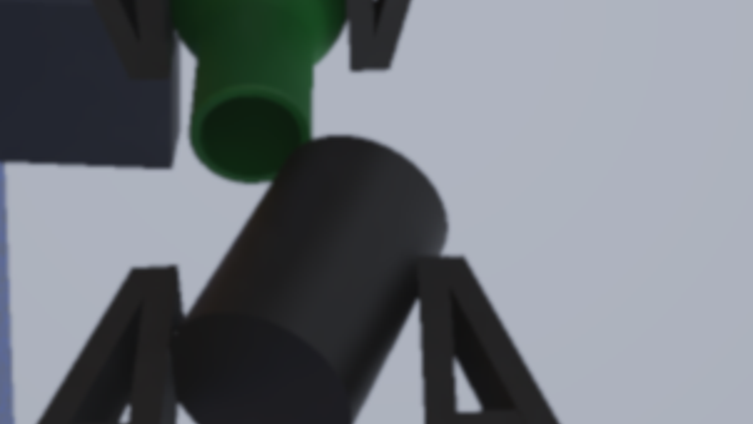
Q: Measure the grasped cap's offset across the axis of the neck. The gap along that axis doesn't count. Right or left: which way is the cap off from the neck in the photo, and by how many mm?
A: Right, 9.3 mm
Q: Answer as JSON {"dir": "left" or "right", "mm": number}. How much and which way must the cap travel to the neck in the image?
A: {"dir": "left", "mm": 9.3}
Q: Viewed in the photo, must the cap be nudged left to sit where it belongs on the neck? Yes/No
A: Yes
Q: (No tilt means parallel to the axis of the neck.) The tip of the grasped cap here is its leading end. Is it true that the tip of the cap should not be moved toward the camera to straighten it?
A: Yes
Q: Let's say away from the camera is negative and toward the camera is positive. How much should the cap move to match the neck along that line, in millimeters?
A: +2.9 mm
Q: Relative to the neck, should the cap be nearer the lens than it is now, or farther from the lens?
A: Nearer
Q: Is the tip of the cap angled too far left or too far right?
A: Too far right
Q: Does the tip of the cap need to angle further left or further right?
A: Further left
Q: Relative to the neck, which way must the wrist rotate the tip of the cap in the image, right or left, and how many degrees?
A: Left, 21 degrees
